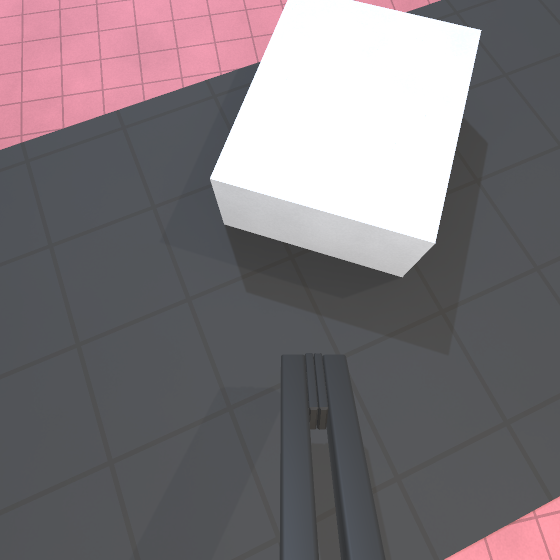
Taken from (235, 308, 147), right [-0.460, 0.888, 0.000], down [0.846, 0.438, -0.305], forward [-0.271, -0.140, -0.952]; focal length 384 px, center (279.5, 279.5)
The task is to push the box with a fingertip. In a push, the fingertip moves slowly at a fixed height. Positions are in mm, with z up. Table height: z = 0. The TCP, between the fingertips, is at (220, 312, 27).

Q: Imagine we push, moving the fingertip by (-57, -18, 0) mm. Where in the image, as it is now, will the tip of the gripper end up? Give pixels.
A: (335, 194)

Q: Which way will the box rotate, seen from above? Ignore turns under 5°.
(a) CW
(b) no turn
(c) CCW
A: b
